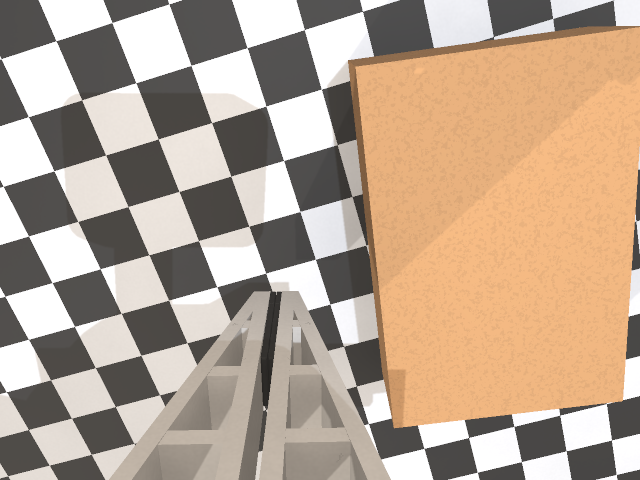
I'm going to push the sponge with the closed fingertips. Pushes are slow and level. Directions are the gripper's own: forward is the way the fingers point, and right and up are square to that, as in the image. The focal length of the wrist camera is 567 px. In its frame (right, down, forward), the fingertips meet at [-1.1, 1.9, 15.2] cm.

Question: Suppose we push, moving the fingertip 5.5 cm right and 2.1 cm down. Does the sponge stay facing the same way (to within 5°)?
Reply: No

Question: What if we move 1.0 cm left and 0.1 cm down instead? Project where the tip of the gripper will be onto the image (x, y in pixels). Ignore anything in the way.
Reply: [241, 315]

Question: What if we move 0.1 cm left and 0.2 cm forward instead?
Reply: [275, 308]

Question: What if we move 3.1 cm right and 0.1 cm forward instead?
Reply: [393, 309]

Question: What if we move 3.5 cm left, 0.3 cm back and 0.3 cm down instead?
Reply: [145, 330]
